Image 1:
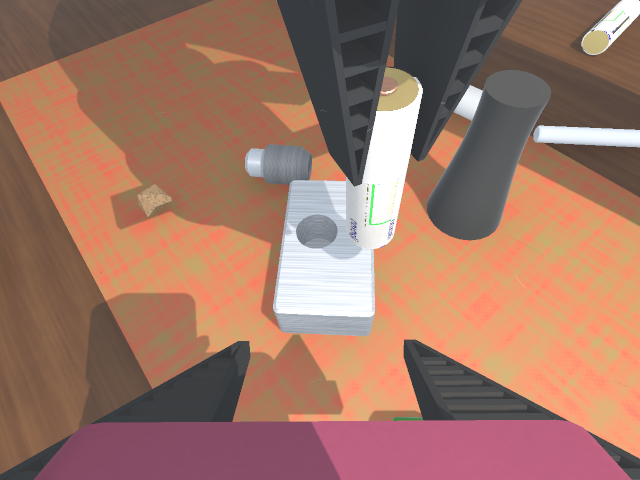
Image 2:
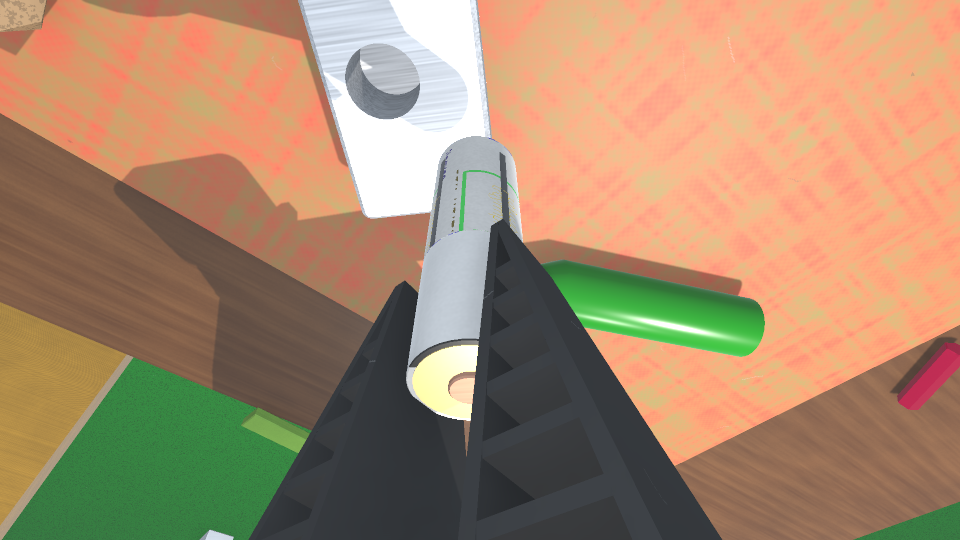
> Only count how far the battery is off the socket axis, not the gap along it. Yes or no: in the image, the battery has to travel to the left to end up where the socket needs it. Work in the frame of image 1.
Yes

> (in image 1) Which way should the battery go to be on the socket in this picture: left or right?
left

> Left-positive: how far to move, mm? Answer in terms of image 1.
25 mm

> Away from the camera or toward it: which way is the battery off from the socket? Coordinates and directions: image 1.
toward

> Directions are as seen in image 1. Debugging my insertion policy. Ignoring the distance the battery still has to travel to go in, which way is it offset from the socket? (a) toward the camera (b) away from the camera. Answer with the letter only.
a

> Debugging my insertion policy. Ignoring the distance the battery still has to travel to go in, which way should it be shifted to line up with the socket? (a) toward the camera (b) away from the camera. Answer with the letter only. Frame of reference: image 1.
b

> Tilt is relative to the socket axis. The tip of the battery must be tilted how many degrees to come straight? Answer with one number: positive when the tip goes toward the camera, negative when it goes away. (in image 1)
+1.9°

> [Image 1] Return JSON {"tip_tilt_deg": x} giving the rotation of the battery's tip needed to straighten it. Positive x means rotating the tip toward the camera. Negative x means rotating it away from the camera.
{"tip_tilt_deg": 1.9}

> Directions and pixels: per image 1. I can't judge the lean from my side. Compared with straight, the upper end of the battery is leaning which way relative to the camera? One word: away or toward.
toward
